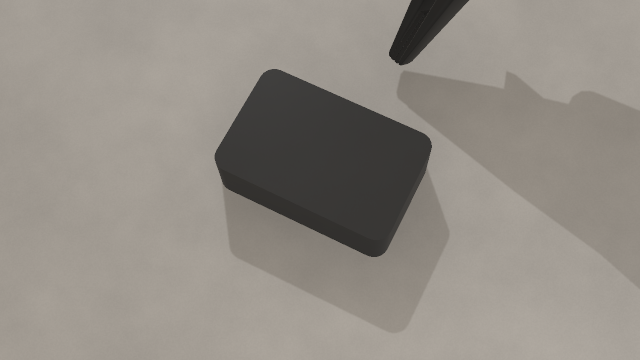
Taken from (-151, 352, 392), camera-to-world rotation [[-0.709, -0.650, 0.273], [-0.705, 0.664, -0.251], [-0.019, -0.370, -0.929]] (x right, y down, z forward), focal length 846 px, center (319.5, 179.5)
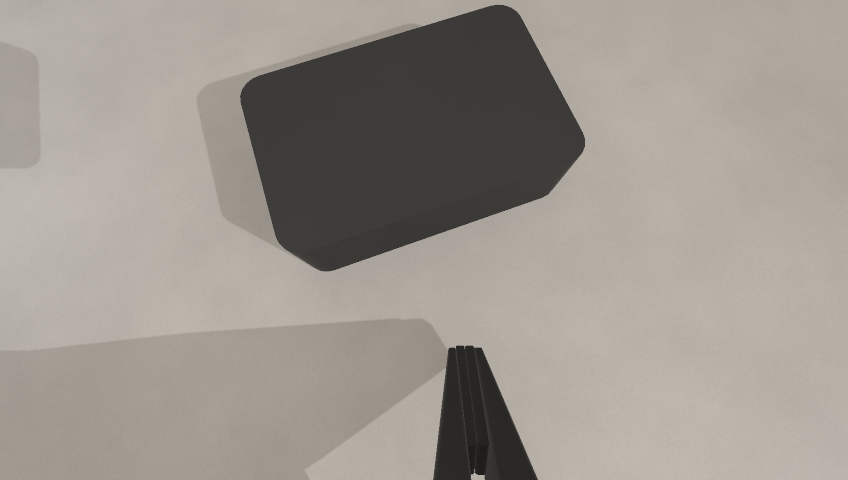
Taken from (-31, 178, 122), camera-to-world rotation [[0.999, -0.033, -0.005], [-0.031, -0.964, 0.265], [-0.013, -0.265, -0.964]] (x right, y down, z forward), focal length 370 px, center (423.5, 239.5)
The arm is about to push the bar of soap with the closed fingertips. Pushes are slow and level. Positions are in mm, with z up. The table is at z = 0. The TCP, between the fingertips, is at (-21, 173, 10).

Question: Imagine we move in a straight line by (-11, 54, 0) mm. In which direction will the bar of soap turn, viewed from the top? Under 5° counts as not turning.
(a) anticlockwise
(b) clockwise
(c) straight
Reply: c
